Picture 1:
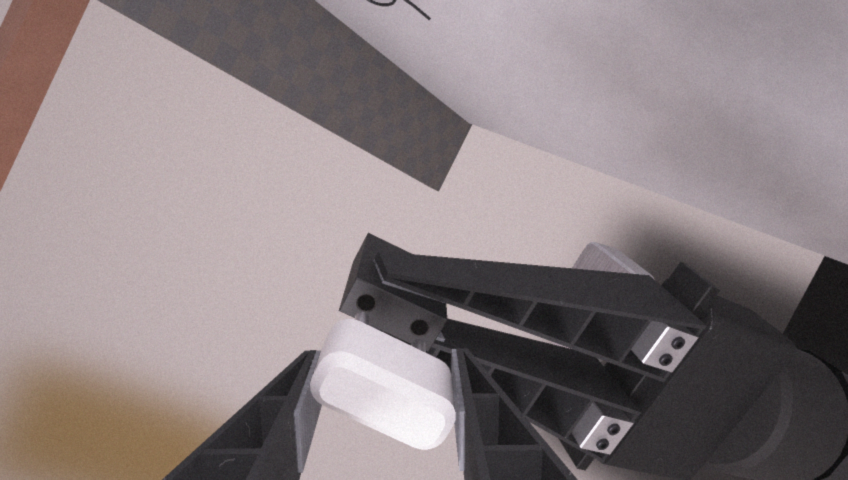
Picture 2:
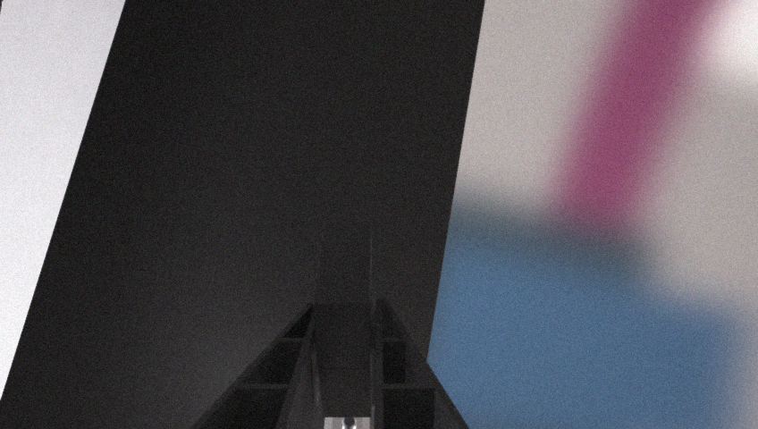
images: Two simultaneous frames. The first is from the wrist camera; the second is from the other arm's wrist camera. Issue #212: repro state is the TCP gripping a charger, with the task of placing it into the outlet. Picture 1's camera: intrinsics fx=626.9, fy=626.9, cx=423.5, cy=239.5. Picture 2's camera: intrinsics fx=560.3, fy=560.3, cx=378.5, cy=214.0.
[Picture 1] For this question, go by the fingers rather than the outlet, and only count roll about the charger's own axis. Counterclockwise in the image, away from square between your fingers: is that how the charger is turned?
No
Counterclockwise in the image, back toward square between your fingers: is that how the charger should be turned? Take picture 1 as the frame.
Yes
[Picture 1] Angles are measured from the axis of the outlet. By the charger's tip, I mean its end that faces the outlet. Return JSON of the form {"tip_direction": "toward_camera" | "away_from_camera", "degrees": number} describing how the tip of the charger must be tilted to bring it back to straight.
{"tip_direction": "toward_camera", "degrees": 5.2}
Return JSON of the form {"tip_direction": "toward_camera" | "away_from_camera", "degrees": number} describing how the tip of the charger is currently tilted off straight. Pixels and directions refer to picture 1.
{"tip_direction": "away_from_camera", "degrees": 5.2}
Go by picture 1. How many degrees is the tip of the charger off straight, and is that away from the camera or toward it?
5.2°, away from the camera
